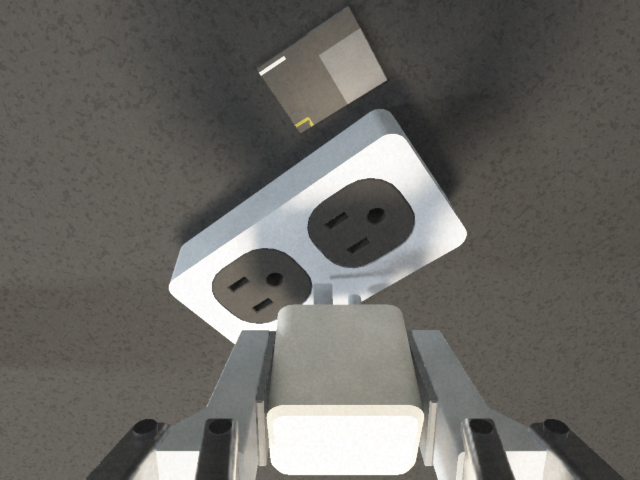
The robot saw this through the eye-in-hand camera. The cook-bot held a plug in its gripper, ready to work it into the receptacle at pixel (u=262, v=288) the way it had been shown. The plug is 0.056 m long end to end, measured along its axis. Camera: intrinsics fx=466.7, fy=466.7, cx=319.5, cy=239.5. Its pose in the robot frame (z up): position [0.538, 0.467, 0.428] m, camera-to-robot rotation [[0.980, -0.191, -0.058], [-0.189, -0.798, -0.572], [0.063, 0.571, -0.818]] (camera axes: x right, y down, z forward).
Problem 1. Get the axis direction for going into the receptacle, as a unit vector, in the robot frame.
[0.00, 0.00, -1.00]
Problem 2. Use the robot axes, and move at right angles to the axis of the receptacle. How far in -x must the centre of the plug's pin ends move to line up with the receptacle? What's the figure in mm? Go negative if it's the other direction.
25.1
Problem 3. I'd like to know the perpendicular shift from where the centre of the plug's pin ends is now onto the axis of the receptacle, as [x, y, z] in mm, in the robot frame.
[-25.1, 7.9, 0.0]
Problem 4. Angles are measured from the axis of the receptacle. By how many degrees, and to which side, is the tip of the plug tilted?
4° to the right
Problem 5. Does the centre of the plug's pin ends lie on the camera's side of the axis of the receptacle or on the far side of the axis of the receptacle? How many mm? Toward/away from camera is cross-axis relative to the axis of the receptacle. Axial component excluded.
3.1 mm to the far side
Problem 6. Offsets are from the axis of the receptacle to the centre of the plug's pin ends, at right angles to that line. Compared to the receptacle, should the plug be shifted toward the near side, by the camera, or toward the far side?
Toward the near side, 3.1 mm.
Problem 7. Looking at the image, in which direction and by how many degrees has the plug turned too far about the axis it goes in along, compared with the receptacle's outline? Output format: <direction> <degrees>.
clockwise 36
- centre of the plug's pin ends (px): (337, 298)
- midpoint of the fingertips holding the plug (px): (340, 357)
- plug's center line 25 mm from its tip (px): (340, 352)
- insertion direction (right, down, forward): [-0.06, -0.57, 0.82]
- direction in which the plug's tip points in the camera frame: [0.00, -0.55, 0.83]
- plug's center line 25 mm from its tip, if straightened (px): (345, 353)
